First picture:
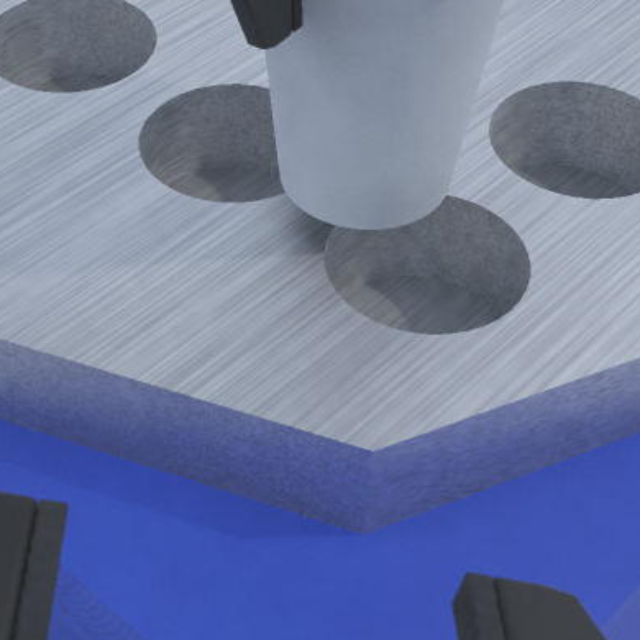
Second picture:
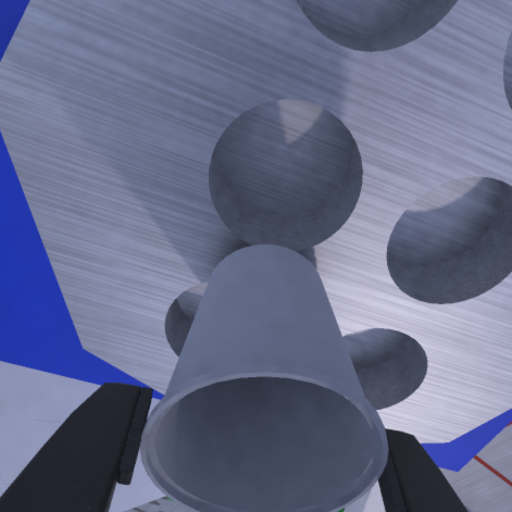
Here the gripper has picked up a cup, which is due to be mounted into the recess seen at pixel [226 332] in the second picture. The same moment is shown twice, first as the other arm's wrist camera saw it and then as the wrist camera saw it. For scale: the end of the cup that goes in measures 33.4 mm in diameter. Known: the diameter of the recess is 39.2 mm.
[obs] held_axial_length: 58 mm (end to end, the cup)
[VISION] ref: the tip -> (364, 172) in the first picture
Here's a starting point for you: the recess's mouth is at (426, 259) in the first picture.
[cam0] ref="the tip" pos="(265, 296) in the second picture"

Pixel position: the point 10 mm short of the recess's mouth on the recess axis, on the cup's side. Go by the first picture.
(432, 219)
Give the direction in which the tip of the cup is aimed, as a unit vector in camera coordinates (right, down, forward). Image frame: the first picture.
[-0.01, 0.65, 0.76]
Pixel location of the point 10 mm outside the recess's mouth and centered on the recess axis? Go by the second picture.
(224, 352)
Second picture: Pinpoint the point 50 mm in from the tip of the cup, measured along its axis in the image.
(264, 431)
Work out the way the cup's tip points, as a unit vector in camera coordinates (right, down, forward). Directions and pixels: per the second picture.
[0.00, -0.66, 0.75]
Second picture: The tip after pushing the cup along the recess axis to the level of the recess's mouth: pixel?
(265, 285)
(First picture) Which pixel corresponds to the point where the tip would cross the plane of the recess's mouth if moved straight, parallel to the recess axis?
(363, 195)
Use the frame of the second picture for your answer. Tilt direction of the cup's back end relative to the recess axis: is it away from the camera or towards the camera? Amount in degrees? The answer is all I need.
0°
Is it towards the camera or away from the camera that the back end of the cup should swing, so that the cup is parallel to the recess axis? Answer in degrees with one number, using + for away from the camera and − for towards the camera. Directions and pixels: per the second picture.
0
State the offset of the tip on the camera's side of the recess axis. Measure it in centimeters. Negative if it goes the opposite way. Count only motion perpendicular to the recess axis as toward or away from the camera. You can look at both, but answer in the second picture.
1.86
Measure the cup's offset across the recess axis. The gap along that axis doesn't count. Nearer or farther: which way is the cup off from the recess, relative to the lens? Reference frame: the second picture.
Nearer
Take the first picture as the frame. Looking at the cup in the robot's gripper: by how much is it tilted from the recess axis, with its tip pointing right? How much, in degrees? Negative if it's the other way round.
0
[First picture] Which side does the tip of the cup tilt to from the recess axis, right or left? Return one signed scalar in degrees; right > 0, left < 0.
0
